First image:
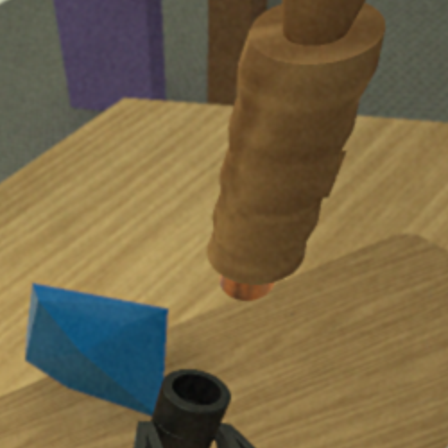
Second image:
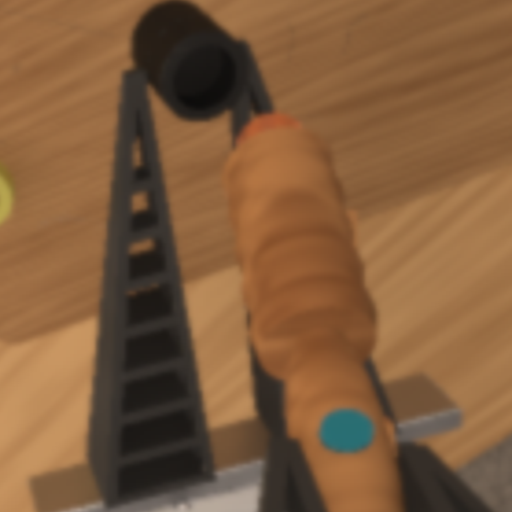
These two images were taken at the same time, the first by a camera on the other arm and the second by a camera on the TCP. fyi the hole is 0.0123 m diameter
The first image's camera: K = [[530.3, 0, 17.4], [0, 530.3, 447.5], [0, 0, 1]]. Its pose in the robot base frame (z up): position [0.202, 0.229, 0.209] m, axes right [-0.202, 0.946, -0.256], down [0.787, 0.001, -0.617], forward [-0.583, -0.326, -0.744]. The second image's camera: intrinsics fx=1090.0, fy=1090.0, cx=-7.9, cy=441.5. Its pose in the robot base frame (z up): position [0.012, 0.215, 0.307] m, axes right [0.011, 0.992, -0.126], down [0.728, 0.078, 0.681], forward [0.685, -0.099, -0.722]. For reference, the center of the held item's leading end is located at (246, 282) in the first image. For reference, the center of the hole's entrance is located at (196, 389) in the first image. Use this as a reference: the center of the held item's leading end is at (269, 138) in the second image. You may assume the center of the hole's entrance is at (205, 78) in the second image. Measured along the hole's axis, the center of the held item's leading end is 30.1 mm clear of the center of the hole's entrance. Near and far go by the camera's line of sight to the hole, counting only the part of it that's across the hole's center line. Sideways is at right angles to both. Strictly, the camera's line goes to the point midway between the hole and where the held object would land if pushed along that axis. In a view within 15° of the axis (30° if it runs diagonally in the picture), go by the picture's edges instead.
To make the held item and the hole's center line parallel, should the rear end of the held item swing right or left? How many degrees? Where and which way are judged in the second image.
8° right
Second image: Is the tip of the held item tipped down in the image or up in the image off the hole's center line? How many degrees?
18° up
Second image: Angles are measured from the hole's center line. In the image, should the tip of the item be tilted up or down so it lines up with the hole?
down
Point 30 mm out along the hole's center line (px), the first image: (235, 279)
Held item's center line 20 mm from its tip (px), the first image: (268, 199)
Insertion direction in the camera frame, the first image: [-0.03, 0.69, 0.72]
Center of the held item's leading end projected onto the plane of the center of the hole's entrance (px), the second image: (214, 81)
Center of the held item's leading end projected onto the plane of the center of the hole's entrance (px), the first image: (204, 392)
